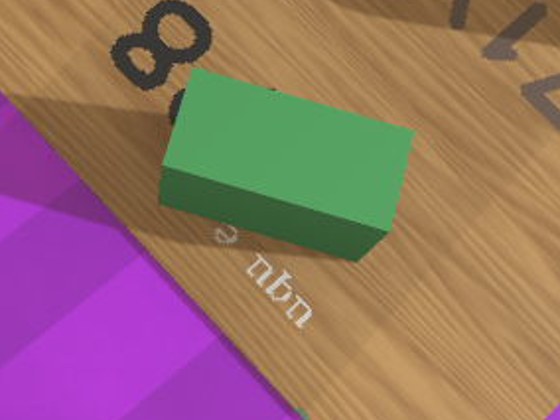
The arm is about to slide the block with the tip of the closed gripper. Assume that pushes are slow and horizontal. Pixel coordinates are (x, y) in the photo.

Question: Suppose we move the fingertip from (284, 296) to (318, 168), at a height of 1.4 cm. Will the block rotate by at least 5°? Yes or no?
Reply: Yes
